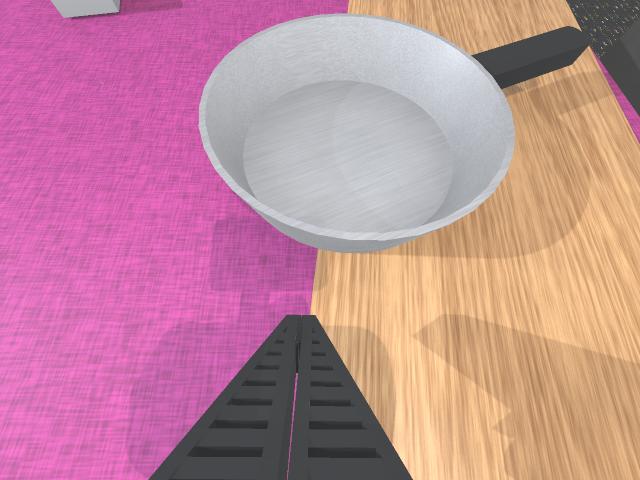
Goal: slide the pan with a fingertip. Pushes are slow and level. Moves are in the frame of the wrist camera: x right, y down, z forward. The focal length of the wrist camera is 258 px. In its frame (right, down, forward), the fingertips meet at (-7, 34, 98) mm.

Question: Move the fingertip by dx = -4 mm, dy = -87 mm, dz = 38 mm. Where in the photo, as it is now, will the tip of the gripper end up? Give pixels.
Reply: (298, 139)

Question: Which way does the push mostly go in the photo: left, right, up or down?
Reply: up

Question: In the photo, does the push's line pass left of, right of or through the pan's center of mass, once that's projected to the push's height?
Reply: Left of it

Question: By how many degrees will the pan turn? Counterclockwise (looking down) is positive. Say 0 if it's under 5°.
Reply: -16

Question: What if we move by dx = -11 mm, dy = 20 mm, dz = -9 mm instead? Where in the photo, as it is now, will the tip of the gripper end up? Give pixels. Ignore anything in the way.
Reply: (267, 395)

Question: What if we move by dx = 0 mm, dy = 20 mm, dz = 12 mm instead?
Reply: (303, 365)
